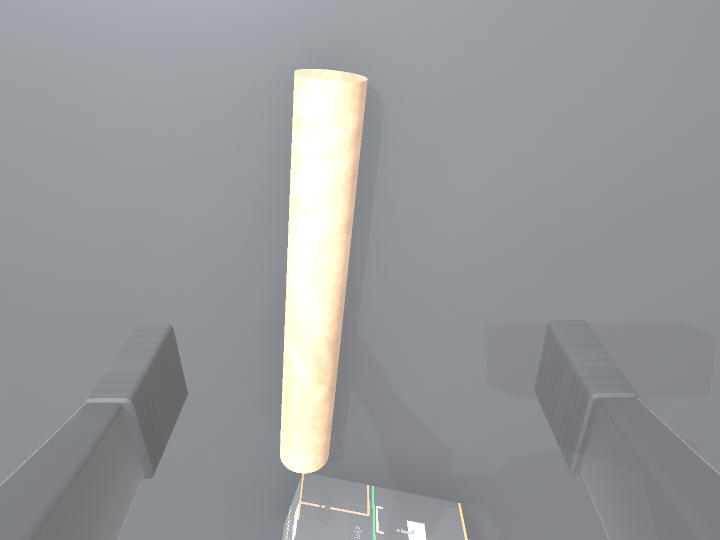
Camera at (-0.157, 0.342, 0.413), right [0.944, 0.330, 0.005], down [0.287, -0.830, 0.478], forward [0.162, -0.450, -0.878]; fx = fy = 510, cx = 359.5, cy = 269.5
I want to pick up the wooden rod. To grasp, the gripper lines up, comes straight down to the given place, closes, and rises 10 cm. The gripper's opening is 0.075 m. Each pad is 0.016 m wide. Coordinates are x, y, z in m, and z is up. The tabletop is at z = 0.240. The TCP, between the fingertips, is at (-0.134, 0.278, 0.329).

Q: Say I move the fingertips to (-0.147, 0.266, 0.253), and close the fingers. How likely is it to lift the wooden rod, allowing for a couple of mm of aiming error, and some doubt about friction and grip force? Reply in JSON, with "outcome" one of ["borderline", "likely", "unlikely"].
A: {"outcome": "borderline"}
